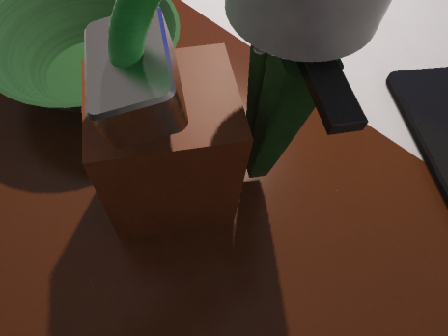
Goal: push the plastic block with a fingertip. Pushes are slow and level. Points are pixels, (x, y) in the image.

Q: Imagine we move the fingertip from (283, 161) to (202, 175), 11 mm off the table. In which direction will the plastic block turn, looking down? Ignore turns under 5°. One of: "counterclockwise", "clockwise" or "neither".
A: neither
